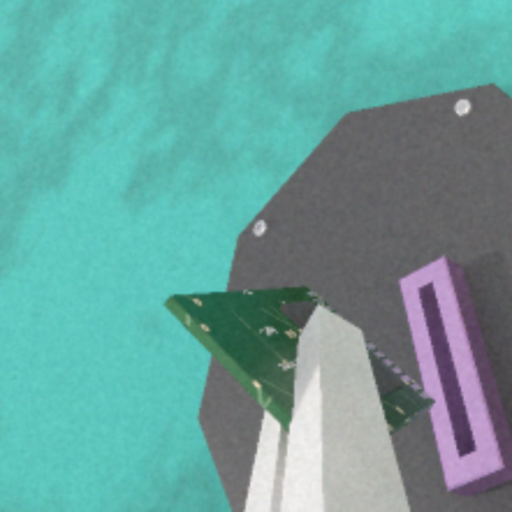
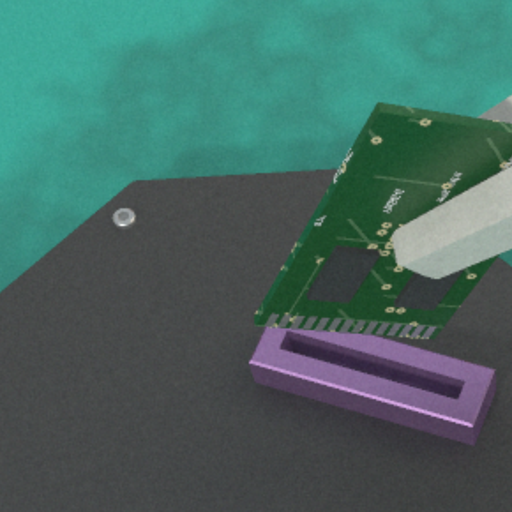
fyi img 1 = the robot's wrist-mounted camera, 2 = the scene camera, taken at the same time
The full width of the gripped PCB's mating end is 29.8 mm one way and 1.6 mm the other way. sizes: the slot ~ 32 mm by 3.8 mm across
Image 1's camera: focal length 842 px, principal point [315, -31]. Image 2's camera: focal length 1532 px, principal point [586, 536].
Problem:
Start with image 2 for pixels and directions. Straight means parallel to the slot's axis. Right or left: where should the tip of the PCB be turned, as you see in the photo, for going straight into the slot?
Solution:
right
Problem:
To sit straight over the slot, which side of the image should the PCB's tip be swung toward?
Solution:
Right
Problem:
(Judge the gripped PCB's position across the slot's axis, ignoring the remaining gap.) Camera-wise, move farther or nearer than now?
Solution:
Farther
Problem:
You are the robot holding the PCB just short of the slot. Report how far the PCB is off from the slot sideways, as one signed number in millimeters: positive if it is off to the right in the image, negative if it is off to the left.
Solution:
-2.8 mm
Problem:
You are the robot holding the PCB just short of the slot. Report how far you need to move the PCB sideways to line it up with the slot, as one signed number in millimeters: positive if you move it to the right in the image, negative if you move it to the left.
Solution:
+2.8 mm
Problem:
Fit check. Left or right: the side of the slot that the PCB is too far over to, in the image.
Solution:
Left
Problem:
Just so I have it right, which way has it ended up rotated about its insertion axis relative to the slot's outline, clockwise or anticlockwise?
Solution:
Anticlockwise
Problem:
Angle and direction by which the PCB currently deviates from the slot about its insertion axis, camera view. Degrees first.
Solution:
30.3° counterclockwise
